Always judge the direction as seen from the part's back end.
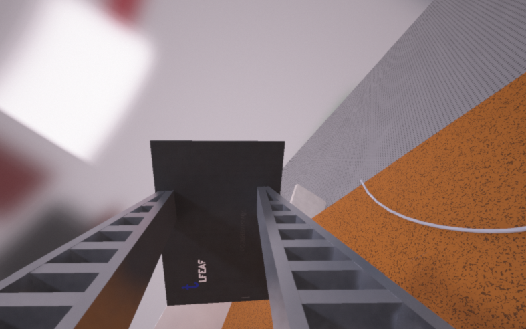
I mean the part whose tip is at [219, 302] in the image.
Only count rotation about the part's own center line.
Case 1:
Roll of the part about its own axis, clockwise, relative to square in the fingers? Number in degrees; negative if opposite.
-5.4
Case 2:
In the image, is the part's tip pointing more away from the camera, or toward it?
Away
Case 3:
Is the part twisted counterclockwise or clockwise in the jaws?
Counterclockwise
